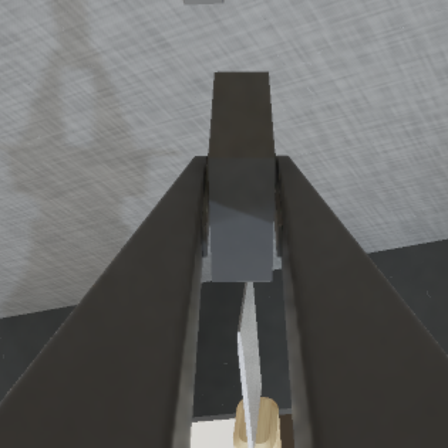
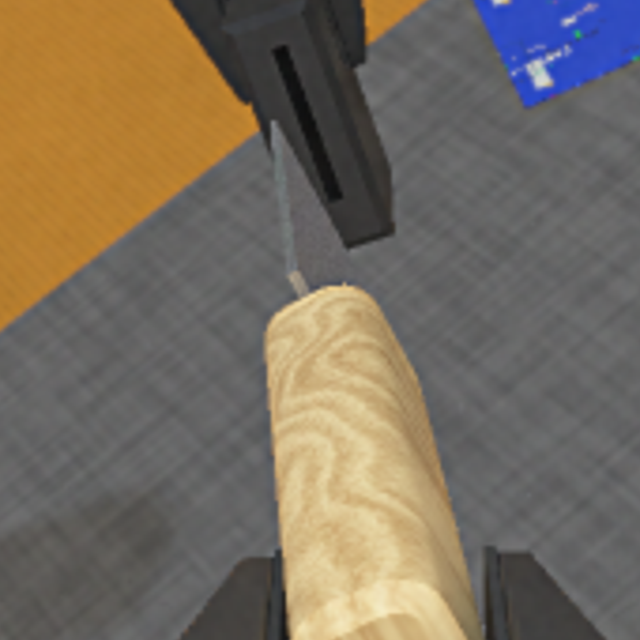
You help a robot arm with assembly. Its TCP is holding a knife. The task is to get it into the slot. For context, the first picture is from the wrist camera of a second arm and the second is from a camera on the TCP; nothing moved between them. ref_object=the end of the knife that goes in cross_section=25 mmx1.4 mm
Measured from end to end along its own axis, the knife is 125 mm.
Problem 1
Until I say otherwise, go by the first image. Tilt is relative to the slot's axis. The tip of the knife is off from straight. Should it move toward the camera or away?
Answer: away
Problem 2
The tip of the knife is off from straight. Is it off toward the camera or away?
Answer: toward
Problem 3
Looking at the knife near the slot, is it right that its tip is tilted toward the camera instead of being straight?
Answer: Yes
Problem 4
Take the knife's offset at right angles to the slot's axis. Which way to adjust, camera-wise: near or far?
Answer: Near.
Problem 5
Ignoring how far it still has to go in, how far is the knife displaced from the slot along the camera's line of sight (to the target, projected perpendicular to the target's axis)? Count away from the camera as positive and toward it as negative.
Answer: +4 mm
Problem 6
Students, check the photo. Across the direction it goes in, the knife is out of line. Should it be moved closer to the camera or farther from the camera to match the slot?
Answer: Closer
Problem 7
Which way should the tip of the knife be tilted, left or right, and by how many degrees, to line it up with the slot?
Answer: Right, 4 degrees
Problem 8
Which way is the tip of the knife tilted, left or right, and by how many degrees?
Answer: Left, 4 degrees
